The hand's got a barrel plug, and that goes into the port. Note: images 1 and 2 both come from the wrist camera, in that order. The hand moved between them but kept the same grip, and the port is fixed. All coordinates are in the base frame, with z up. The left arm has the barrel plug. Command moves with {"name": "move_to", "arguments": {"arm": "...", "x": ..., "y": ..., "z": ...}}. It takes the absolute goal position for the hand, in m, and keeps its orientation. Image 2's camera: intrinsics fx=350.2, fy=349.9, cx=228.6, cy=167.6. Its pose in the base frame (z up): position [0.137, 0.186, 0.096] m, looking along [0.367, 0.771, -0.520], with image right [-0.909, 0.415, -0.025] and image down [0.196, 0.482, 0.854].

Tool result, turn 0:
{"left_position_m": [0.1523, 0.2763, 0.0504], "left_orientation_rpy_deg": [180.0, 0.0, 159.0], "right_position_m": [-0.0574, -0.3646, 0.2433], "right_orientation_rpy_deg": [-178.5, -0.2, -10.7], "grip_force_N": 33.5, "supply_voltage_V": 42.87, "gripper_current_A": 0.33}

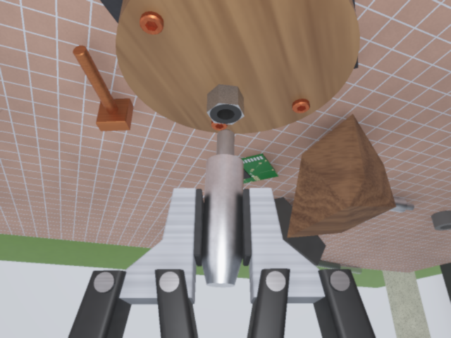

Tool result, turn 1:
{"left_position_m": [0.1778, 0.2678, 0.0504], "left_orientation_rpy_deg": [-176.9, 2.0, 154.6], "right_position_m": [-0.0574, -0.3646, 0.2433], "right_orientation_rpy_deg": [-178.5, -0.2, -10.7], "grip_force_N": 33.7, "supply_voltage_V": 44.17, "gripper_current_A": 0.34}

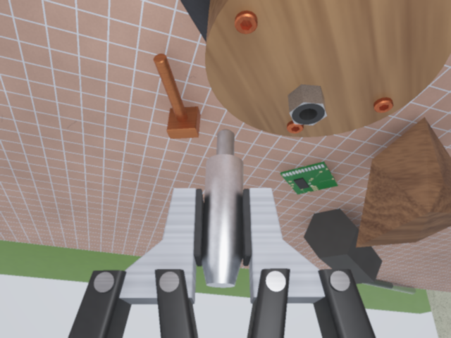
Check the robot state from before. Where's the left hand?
[0.1778, 0.2678, 0.0504]
